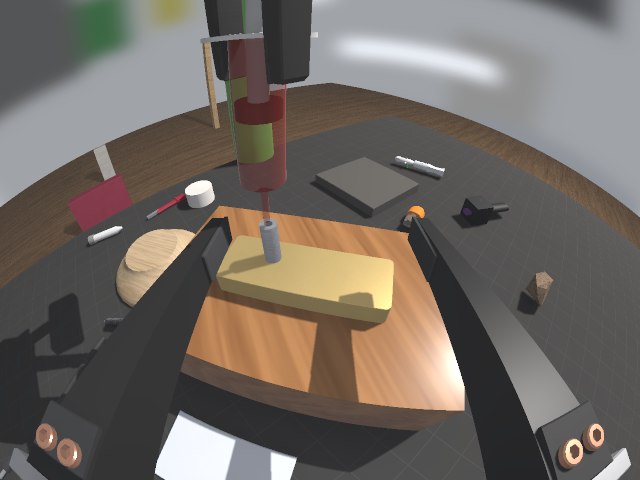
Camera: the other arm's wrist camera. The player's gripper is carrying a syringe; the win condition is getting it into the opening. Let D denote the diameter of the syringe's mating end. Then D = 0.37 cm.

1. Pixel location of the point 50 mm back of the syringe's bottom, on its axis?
(259, 113)
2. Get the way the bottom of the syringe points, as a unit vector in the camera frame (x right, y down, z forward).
[-0.06, 0.70, 0.71]
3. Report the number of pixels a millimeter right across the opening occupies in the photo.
2.1
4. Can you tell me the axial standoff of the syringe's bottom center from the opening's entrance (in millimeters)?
3.0 mm
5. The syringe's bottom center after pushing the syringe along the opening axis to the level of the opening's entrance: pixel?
(267, 226)
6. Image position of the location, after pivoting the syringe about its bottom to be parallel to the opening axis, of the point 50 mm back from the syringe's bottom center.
(253, 111)
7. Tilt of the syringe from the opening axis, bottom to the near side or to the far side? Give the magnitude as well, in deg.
far side, 4 deg
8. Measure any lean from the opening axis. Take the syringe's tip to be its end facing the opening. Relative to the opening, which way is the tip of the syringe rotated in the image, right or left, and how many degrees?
Left, 2 degrees
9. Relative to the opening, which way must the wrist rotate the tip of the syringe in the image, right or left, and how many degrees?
Right, 2 degrees
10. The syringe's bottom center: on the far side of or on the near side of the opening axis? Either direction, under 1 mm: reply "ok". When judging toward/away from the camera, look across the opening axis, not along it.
near side
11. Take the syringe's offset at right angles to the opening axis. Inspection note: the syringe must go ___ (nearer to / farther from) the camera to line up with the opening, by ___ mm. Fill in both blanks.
Farther from, 1.8 mm
